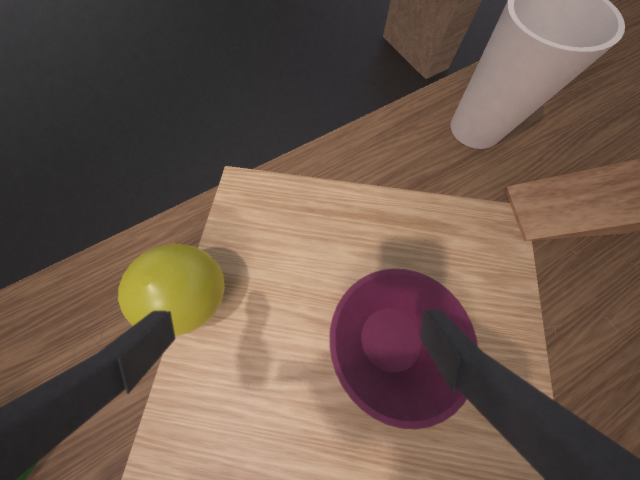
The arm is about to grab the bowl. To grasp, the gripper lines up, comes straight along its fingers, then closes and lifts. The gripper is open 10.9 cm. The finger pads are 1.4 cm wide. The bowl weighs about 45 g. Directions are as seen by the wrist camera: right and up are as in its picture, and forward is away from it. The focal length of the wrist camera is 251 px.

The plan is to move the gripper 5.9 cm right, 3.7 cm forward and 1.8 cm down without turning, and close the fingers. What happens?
It's held firmly, and lifts cleanly.
